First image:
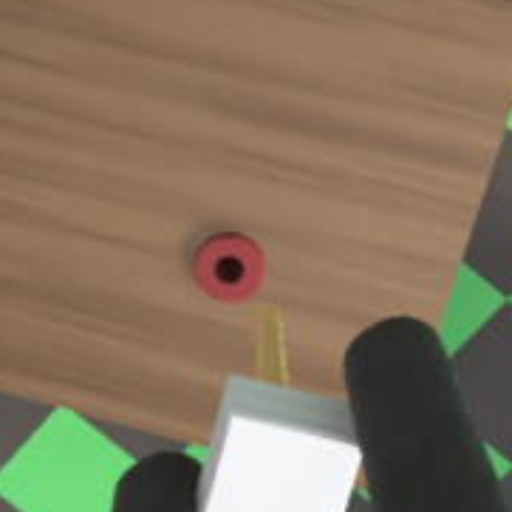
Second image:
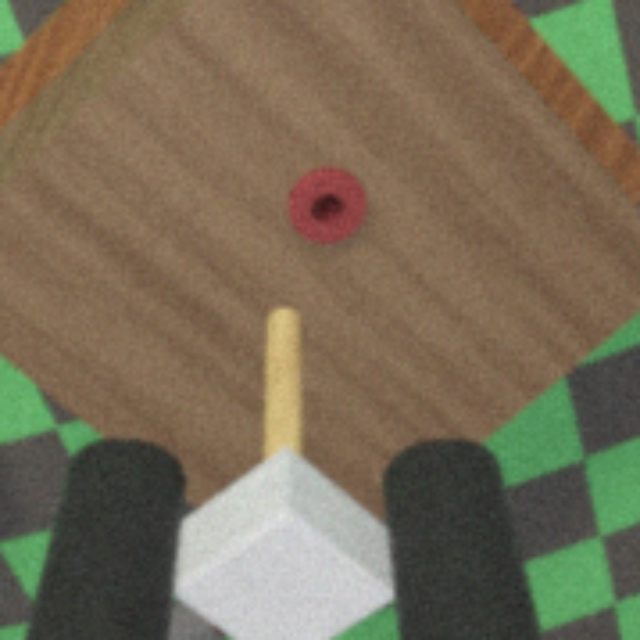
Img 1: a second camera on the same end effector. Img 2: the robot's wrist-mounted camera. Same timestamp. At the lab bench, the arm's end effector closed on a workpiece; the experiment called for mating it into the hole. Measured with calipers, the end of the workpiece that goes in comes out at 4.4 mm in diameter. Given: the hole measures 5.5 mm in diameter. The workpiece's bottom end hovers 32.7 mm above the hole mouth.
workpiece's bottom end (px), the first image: (265, 316)
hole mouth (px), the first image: (229, 270)
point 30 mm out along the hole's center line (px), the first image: (214, 344)
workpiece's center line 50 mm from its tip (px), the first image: (278, 480)
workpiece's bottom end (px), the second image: (284, 322)
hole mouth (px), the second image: (328, 209)
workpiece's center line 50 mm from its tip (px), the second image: (283, 581)
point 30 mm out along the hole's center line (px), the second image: (355, 303)
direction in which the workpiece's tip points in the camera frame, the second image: [0.02, -0.32, 0.95]
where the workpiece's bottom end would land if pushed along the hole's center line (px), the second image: (265, 216)
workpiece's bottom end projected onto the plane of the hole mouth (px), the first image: (274, 239)
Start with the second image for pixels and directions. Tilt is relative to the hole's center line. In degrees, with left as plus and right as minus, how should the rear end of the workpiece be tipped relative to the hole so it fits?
-5.2°
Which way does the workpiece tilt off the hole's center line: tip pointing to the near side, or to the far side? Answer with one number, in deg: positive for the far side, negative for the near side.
1.2
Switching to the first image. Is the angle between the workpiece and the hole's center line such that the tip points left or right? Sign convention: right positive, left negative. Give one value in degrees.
-4.1
